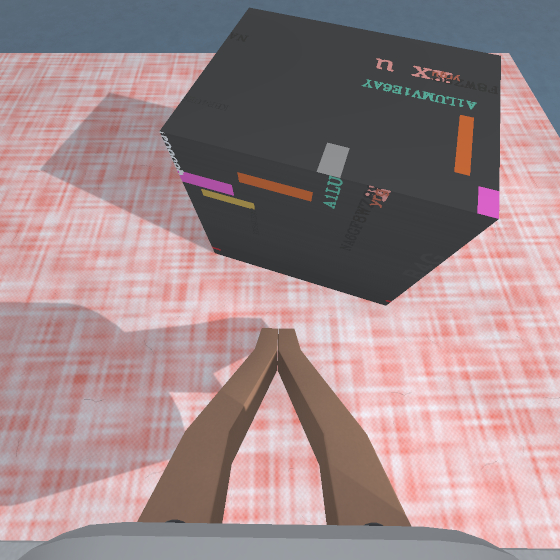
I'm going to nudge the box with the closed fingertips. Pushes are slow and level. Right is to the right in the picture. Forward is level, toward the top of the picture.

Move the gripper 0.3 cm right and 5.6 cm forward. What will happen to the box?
It slides, and turns clockwise by about 10° (seen from above).
